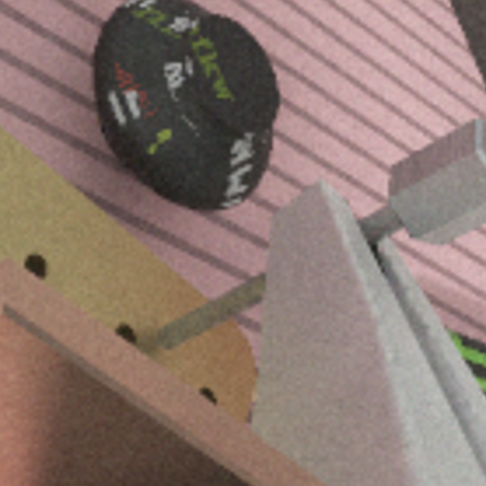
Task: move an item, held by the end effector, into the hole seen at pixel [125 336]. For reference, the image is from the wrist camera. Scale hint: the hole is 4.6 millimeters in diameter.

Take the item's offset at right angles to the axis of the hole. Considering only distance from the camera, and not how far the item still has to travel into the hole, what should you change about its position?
Move it closer to the camera
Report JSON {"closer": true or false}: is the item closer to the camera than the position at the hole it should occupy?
{"closer": false}
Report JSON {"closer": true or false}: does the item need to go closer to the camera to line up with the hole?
{"closer": true}
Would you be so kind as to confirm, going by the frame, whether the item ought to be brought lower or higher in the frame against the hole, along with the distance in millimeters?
Higher, 2.7 mm
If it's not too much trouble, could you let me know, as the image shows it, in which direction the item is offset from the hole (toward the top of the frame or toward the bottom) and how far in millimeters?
Toward the bottom of the frame, 2.7 mm
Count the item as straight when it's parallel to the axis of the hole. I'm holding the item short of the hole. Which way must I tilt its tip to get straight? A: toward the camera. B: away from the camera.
B
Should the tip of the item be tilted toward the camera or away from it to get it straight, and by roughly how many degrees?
Away from the camera, 3.4°
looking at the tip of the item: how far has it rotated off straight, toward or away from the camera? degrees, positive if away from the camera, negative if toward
-3.4°
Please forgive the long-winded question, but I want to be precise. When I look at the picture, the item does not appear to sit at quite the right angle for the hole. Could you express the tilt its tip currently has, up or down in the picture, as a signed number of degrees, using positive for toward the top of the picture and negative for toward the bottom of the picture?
-6.6°
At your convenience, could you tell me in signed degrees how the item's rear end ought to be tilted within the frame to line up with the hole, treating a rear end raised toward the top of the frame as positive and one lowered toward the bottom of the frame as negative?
-6.6°
